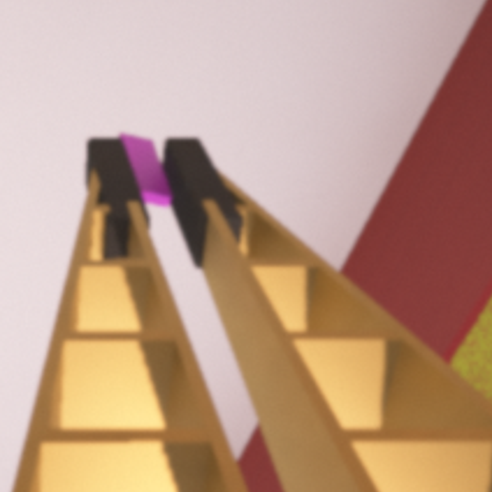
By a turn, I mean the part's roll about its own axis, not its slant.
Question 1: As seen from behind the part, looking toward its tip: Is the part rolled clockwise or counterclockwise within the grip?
clockwise
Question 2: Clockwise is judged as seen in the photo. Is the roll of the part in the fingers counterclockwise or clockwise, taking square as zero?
clockwise
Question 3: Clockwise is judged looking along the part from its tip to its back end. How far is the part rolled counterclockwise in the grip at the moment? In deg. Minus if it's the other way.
+13
